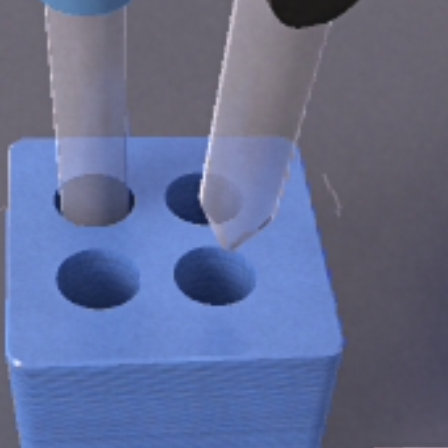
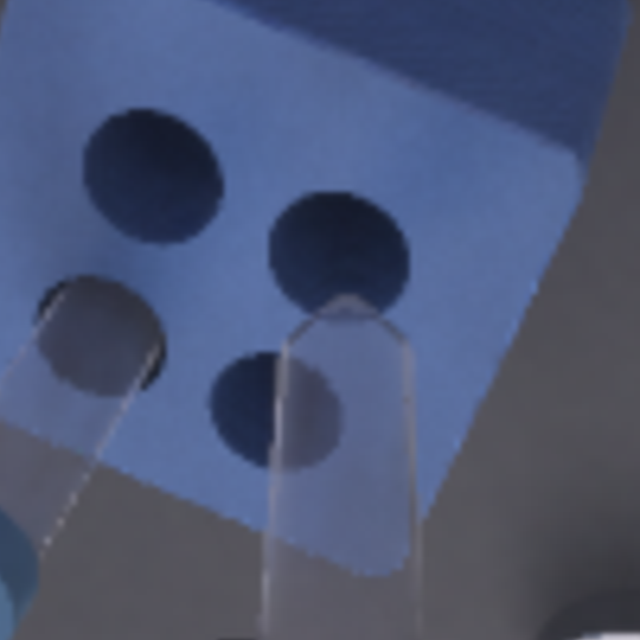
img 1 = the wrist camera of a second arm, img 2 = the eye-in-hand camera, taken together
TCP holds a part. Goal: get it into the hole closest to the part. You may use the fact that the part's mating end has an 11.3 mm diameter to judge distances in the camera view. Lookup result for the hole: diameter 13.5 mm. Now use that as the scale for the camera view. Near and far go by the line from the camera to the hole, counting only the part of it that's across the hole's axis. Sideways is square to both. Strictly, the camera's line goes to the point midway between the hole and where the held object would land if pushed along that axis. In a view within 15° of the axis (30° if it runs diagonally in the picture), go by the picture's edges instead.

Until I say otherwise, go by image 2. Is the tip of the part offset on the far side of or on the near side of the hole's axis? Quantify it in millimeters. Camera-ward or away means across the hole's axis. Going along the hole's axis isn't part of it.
near side, 1.3 mm
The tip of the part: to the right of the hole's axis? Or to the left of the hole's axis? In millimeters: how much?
right, 2.6 mm
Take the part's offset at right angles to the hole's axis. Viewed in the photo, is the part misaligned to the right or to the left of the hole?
Right
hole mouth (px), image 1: [215, 275]
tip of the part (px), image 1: [228, 243]
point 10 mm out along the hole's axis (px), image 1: [219, 227]
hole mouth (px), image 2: [338, 258]
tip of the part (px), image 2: [348, 307]
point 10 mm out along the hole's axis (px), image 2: [314, 310]
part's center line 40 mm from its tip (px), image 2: [341, 583]
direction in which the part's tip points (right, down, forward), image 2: [0.02, -0.60, 0.80]
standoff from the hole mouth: 9.2 mm
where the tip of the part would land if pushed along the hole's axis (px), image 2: [369, 259]
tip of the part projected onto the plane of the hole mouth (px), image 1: [224, 286]
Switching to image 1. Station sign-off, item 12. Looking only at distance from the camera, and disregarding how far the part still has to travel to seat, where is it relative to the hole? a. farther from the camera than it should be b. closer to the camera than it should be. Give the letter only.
b
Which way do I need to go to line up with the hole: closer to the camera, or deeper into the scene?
Deeper into the scene.
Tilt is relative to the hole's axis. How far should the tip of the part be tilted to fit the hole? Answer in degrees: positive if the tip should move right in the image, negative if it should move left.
+5°
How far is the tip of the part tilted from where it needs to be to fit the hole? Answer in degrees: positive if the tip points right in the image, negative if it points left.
-5°
